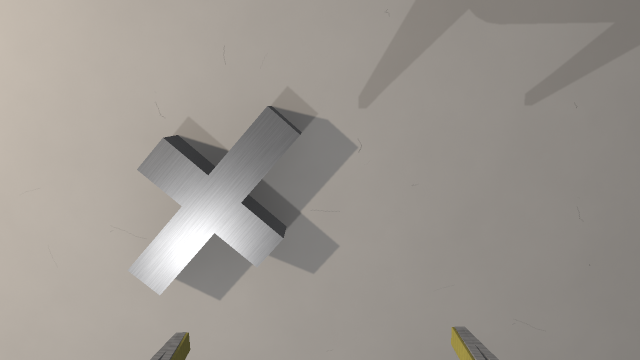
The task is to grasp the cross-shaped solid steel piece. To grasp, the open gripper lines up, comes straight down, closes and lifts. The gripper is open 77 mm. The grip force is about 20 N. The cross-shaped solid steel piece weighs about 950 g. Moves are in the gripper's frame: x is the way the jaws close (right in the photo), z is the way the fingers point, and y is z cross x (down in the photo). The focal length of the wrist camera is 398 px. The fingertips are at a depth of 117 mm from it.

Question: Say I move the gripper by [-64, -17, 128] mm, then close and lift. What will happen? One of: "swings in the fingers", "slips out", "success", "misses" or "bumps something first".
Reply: success

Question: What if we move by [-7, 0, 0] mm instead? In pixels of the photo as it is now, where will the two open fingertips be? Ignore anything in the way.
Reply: [167, 341] and [429, 335]

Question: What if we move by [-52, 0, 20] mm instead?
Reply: [54, 310] and [279, 306]

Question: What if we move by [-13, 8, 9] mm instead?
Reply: [158, 348] and [399, 342]

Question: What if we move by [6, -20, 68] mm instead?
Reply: [246, 214] and [415, 211]

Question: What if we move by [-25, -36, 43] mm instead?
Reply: [152, 192] and [352, 188]

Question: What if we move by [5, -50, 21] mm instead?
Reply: [214, 162] and [452, 157]
